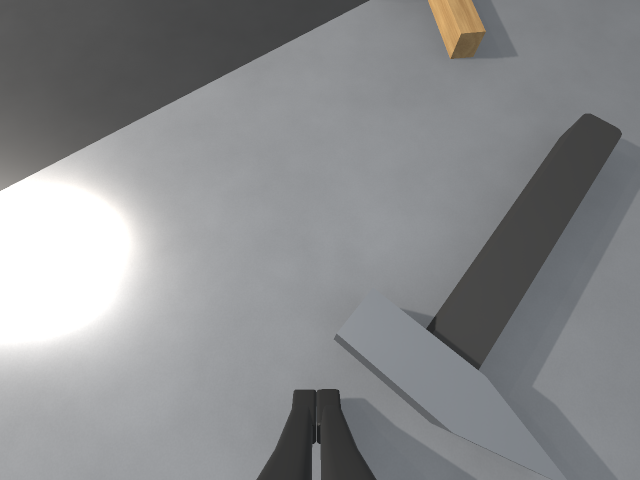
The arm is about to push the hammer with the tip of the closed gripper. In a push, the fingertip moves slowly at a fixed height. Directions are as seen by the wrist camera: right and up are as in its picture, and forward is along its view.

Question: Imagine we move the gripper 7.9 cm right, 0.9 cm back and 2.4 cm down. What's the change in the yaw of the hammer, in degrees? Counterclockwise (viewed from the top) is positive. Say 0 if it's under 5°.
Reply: 0
